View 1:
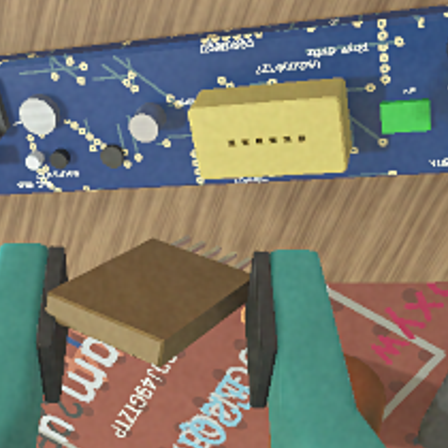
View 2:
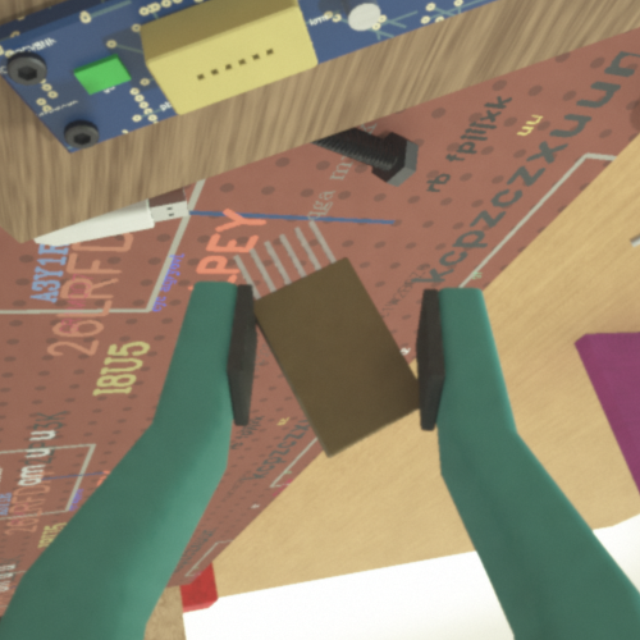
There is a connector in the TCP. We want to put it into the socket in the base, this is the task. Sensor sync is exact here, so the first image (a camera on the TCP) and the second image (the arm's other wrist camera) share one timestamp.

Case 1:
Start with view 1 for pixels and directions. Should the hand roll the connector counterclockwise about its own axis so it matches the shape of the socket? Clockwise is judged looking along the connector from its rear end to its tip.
Yes

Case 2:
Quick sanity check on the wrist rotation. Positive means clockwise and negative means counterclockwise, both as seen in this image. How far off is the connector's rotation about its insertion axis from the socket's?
15°

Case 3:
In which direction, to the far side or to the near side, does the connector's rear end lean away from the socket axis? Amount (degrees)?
9 deg to the near side

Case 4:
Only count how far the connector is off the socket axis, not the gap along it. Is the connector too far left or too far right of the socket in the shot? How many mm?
Right, 1 mm

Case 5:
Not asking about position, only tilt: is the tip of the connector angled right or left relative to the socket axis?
Right

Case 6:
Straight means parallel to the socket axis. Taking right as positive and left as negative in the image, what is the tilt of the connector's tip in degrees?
18°

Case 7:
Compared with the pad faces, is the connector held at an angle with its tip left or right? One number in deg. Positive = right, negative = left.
30

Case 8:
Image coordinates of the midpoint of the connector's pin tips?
(226, 251)

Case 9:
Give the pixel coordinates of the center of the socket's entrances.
(266, 141)

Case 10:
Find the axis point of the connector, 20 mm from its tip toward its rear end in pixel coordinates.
(156, 295)

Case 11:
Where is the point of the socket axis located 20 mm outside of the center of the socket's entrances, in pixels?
(243, 196)

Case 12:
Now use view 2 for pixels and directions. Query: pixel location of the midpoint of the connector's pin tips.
(273, 239)

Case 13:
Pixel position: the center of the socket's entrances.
(235, 65)

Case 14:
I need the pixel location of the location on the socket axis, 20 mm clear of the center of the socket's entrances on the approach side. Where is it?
(257, 154)

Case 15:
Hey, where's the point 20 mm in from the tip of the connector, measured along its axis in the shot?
(337, 354)

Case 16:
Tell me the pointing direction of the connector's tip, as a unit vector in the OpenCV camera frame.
[-0.48, -0.85, 0.21]

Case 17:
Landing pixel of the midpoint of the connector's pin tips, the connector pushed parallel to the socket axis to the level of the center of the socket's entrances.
(230, 66)

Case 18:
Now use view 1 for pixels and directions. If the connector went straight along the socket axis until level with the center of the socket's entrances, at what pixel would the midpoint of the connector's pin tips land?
(270, 140)

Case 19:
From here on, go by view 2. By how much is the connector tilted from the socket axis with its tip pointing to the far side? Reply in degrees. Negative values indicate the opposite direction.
-15

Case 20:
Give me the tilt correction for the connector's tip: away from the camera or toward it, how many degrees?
Away from the camera, 15°

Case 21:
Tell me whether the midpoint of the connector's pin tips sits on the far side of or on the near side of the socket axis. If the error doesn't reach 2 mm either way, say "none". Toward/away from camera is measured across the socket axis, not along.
none
